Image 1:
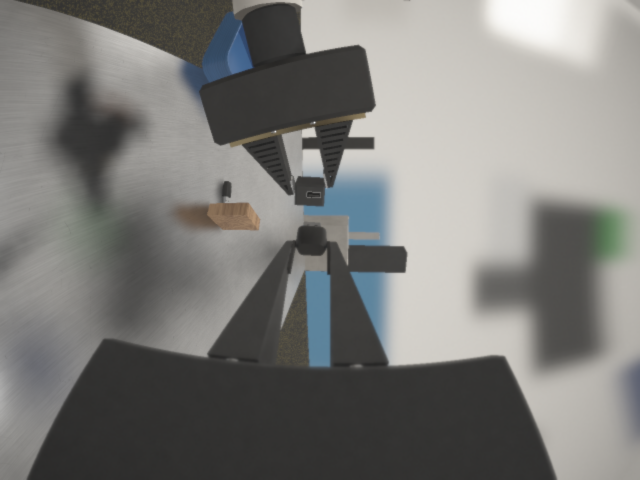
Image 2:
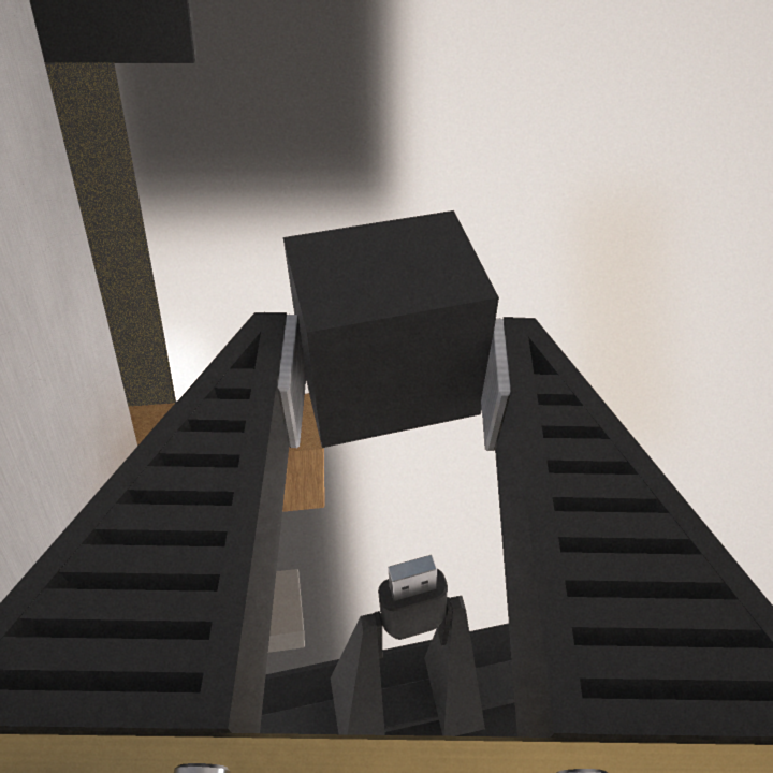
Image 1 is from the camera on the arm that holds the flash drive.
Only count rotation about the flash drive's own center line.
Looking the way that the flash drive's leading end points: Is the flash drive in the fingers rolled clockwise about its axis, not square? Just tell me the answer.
Yes
